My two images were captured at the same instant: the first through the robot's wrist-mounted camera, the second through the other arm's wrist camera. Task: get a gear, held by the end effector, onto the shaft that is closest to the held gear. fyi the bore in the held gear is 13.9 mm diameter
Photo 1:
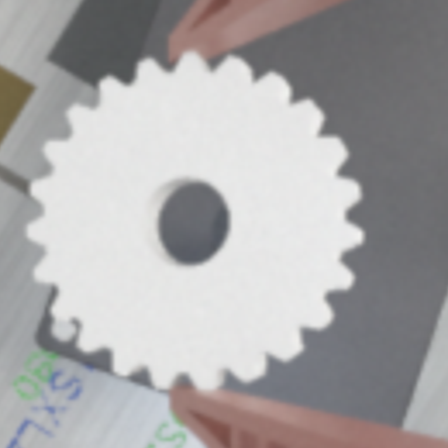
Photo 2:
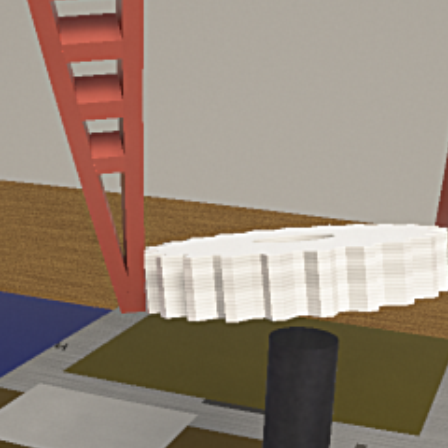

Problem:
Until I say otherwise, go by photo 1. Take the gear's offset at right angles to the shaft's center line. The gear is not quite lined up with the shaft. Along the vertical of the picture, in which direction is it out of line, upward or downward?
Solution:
Upward
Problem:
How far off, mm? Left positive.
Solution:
8 mm
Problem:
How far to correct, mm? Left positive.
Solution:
-8 mm
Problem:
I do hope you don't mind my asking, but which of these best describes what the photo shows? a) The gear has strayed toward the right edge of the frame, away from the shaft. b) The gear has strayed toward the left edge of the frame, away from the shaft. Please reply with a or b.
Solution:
b
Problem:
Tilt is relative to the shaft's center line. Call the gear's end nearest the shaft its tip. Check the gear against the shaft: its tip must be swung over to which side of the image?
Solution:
Left
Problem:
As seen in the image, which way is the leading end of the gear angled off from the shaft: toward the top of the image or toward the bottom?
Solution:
top
